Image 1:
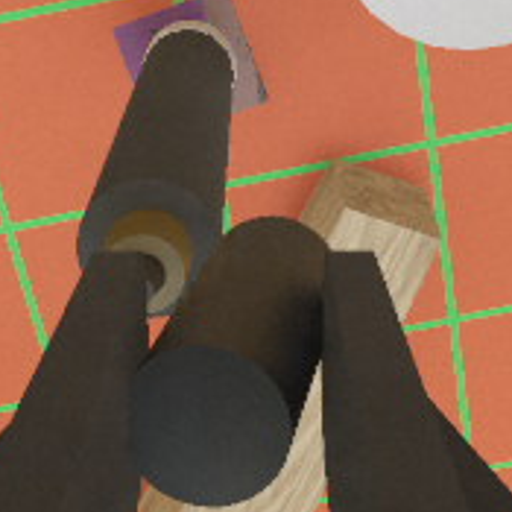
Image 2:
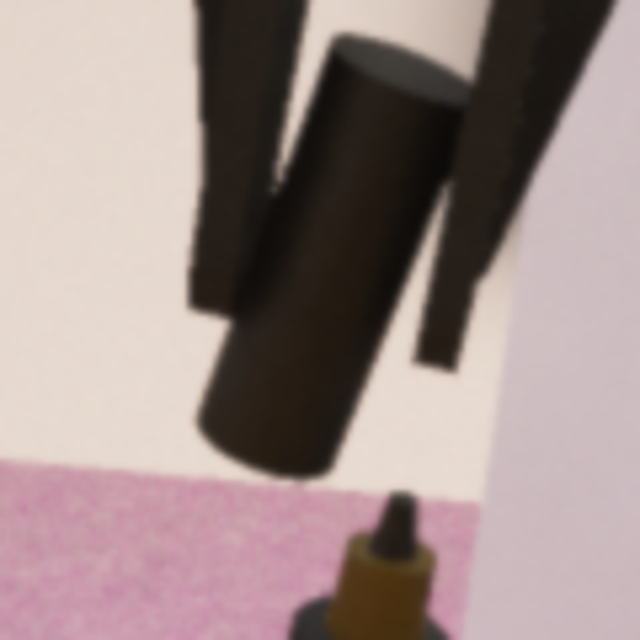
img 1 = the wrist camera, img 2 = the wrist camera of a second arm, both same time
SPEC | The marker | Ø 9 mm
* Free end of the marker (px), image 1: (139, 291)
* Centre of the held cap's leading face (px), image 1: (273, 281)
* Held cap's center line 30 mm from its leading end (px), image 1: (214, 406)
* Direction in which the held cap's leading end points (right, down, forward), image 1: [0.16, -0.36, 0.92]
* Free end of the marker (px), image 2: (404, 497)
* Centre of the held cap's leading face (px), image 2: (264, 444)
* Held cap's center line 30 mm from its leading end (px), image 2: (388, 116)
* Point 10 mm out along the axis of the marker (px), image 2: (428, 391)
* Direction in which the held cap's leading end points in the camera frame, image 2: [-0.35, 0.80, 0.48]
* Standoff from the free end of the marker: 2.6 mm
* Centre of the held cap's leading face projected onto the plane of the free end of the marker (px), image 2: (258, 471)
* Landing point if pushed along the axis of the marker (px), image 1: (273, 272)

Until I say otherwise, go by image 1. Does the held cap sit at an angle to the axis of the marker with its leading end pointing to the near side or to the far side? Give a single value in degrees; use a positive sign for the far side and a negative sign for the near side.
-1

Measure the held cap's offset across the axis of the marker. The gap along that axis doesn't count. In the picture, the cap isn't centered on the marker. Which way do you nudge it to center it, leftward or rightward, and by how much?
Leftward, 12.4 mm

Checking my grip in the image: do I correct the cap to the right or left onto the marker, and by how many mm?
Left, 12.4 mm

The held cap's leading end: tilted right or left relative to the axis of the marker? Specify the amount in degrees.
Right, 9 deg

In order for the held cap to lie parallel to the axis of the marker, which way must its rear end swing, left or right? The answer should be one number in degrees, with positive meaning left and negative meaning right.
-9

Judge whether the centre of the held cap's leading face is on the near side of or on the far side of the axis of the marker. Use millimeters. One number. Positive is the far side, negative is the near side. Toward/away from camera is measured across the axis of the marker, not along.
-3.2

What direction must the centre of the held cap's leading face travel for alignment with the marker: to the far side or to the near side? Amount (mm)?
Far side, 3.2 mm

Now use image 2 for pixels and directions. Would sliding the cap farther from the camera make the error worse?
No

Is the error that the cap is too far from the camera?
No
